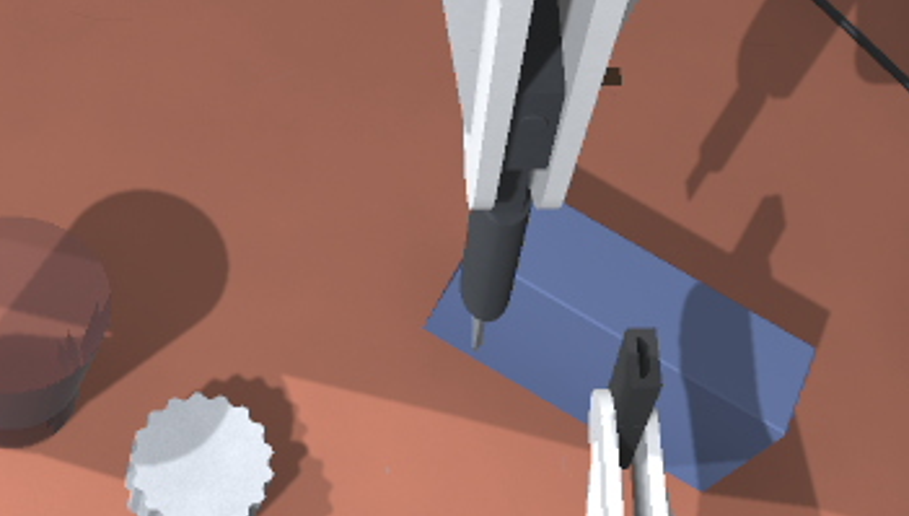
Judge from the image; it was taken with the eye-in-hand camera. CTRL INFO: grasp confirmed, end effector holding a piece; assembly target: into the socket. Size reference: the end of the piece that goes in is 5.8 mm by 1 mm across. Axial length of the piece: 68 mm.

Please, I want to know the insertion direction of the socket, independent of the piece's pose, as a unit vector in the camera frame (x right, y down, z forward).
[0.05, 0.46, 0.88]

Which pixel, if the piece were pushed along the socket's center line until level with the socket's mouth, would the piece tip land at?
(474, 362)

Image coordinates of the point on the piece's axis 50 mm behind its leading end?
(513, 135)

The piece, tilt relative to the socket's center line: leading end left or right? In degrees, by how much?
left, 3.0°

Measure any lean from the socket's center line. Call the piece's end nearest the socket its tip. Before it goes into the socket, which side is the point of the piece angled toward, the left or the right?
It's angled toward the left.

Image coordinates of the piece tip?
(476, 332)

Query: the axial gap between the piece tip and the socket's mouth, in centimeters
1.07 cm

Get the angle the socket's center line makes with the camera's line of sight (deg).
23.5°

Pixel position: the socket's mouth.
(643, 357)

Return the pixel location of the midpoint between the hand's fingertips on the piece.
(505, 161)

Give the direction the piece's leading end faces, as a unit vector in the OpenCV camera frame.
[0.00, 0.46, 0.89]

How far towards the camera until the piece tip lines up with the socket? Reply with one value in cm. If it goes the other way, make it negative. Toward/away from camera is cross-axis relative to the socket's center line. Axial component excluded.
-0.62

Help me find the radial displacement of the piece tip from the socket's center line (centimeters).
2.34 cm
